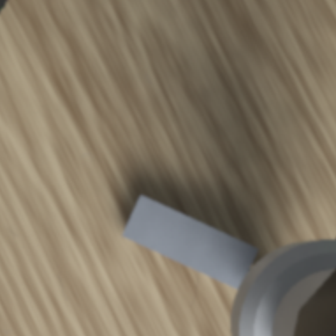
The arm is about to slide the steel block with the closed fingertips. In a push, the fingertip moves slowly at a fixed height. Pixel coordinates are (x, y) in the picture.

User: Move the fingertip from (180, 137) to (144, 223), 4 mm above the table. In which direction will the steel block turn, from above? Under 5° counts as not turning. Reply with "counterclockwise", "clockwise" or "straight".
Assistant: counterclockwise

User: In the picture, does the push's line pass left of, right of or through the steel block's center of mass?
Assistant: Left of it

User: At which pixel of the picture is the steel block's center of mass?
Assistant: (189, 242)

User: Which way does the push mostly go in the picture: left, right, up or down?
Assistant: down
